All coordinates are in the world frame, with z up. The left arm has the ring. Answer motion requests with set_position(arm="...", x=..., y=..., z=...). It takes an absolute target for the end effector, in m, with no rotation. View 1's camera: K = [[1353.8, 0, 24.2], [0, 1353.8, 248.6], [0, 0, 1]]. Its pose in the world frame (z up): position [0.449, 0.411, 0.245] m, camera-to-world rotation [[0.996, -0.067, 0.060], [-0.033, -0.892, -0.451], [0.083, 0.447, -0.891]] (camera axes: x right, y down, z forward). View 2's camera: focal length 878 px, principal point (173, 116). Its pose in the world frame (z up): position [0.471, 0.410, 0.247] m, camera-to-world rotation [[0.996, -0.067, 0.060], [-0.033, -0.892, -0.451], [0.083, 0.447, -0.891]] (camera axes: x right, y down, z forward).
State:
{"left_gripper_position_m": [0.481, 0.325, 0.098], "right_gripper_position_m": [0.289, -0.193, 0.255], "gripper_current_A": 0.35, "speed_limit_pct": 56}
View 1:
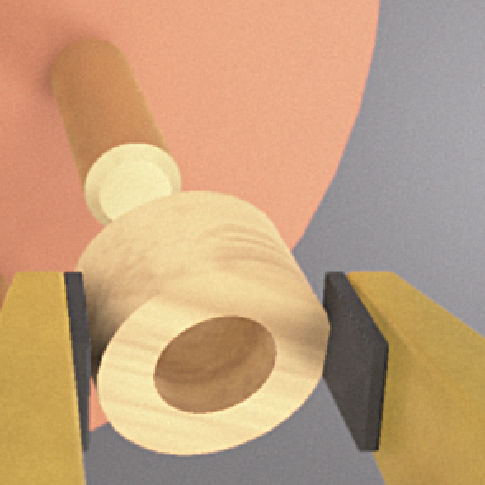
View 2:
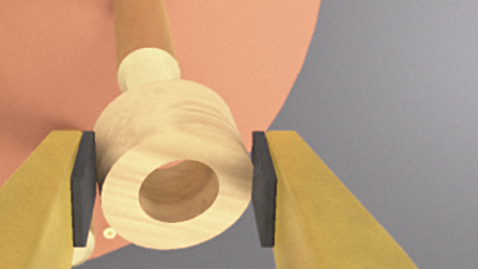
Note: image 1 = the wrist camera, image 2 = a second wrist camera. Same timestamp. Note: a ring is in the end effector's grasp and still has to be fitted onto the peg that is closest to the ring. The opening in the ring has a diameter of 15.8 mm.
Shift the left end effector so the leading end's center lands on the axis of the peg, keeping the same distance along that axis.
set_position(arm="left", x=0.480, y=0.325, z=0.098)
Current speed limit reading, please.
56%
